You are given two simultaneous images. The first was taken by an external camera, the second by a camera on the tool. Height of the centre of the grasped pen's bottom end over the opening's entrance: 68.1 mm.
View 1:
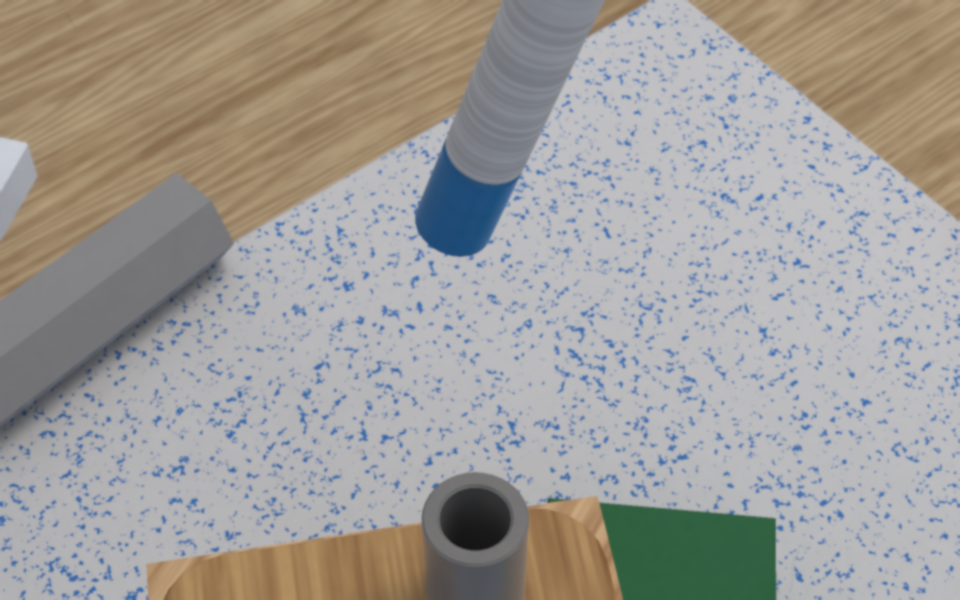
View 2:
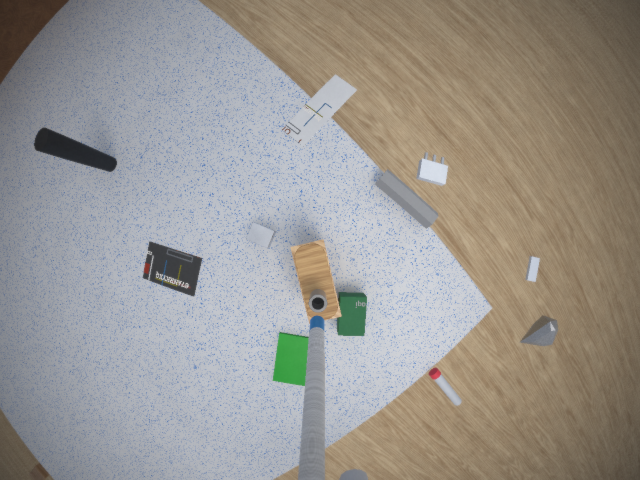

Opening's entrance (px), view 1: [475, 517]
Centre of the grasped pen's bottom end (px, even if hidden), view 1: [451, 229]
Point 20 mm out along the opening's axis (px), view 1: [475, 446]
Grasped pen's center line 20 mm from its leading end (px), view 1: [499, 121]
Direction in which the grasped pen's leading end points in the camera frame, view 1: [-0.27, 0.55, 0.79]
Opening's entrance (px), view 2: [317, 303]
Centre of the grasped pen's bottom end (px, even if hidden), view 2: [317, 321]
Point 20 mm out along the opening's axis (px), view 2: [317, 308]
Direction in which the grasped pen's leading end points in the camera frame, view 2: [0.01, -0.27, 0.96]
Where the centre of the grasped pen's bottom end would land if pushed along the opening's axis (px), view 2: [318, 300]
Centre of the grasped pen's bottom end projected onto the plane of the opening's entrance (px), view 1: [455, 516]

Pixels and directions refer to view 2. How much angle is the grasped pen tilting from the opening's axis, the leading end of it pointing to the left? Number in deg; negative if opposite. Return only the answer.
-0.6

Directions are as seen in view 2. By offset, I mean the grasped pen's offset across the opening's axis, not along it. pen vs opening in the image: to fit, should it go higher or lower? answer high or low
low

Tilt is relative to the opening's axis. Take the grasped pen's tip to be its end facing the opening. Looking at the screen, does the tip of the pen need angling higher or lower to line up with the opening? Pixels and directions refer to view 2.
Lower

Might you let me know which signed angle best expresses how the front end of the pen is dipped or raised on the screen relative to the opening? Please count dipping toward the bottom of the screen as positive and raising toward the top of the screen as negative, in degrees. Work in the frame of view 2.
-15.7°

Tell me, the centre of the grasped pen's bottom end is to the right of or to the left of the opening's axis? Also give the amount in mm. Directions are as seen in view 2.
0.0 mm

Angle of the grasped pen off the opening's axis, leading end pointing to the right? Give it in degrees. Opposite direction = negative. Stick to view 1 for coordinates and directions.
-15.6

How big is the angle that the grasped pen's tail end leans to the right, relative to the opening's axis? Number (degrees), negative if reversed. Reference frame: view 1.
+15.6
